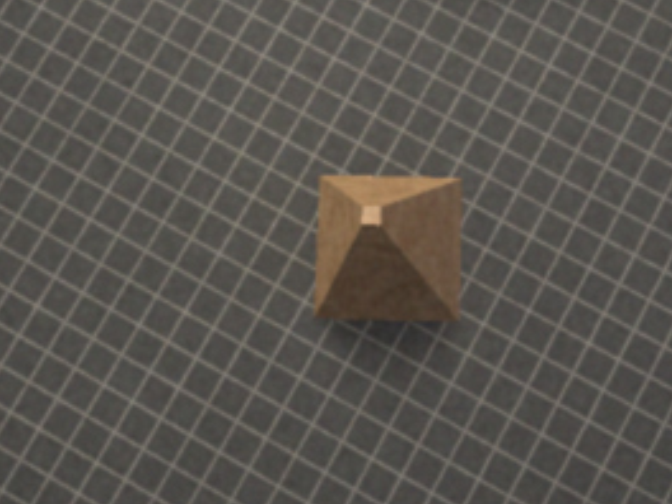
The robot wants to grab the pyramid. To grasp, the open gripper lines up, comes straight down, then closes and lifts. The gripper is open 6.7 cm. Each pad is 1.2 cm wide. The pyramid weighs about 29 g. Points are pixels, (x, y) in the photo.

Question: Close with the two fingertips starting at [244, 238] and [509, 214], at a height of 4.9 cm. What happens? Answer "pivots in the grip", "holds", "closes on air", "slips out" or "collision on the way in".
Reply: holds
